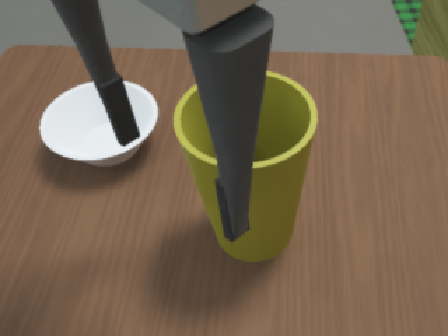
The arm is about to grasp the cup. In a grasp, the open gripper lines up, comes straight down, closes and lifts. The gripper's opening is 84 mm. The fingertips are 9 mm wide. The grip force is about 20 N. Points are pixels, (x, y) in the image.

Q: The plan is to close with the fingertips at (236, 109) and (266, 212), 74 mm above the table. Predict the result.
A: It's held firmly, and lifts cleanly.
